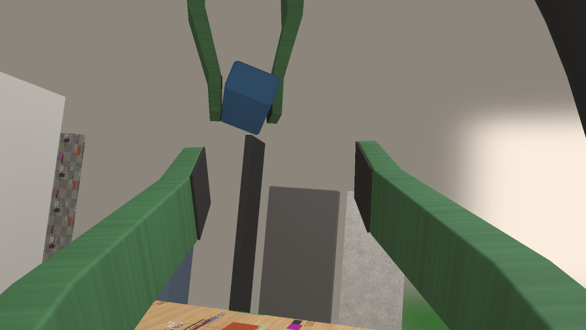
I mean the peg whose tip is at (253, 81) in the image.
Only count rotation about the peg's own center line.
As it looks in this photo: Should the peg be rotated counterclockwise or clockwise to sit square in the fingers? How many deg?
counterclockwise, 20°
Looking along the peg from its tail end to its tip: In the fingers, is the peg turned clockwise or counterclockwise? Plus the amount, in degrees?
counterclockwise, 20°
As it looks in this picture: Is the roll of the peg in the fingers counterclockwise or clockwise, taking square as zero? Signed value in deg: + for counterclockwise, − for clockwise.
-20
